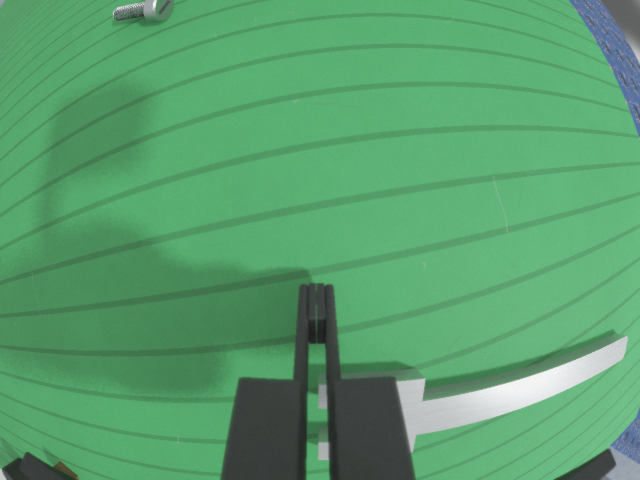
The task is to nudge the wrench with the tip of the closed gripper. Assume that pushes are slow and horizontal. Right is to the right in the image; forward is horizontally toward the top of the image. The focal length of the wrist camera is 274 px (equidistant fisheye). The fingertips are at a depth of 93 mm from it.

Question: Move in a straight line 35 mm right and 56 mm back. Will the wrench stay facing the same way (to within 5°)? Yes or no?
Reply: No
